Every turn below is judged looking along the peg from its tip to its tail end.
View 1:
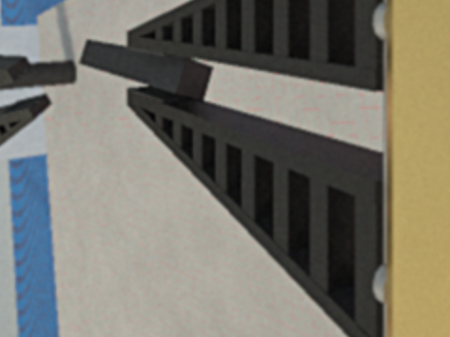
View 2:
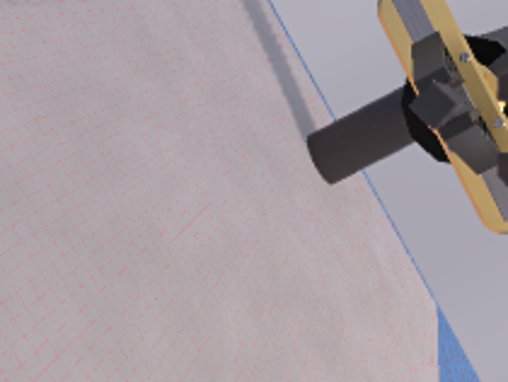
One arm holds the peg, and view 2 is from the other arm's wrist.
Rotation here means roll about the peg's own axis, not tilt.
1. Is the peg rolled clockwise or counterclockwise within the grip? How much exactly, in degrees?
Counterclockwise, 20 deg
